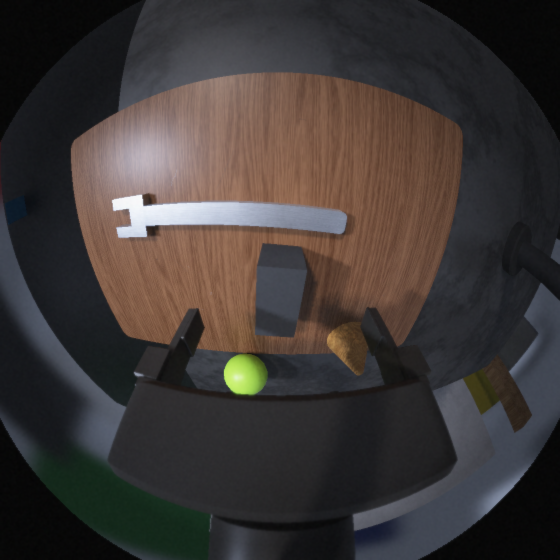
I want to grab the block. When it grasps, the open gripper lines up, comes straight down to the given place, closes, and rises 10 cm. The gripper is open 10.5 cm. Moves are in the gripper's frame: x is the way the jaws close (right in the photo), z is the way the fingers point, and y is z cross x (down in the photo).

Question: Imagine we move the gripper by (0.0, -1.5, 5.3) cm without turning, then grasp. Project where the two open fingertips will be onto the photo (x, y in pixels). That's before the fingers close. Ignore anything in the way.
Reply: (218, 262) and (344, 261)

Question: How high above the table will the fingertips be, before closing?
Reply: 1.1 cm

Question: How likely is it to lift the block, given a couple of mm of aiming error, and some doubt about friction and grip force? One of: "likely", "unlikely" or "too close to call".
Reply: likely

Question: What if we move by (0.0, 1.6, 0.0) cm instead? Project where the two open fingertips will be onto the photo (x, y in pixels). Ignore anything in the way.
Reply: (207, 335) and (357, 334)

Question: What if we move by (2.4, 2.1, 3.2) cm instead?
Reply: (247, 312) and (370, 309)
